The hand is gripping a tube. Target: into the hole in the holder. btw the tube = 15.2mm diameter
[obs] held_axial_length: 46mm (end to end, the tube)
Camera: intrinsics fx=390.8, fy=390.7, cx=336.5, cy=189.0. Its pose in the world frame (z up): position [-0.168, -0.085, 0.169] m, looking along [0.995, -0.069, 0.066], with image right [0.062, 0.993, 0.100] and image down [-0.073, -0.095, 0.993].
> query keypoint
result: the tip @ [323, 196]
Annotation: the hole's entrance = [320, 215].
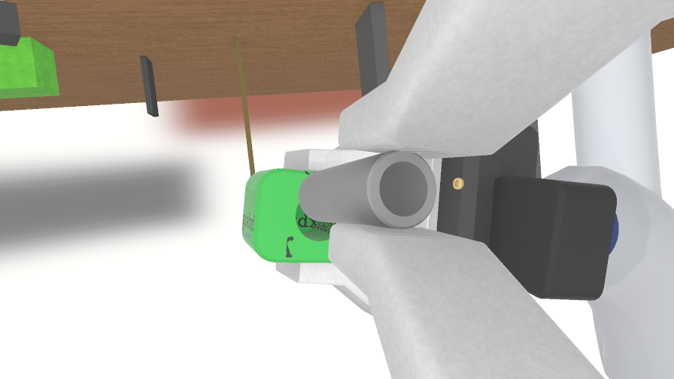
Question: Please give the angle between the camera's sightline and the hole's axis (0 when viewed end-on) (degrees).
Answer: 20
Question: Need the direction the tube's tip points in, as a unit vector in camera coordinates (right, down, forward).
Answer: [-0.37, 0.05, 0.93]
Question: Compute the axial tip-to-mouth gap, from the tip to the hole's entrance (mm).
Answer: 17
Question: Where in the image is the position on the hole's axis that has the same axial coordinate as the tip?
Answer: [338, 220]
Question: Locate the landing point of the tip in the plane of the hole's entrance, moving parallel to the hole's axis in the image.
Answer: [306, 194]
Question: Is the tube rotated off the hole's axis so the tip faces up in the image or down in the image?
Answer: Down
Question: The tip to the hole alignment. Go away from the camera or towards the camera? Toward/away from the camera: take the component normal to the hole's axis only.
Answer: Away
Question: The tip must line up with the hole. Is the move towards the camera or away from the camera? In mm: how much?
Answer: 6 mm away
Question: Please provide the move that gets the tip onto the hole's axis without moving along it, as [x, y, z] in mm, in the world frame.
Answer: [1.7, 3.7, 7.9]
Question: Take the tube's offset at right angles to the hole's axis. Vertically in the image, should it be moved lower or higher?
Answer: Lower
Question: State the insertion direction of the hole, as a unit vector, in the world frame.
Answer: [0.91, -0.42, 0.01]
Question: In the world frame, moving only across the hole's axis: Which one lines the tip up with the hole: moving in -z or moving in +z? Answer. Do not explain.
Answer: +z
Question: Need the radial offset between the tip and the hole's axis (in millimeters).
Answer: 9
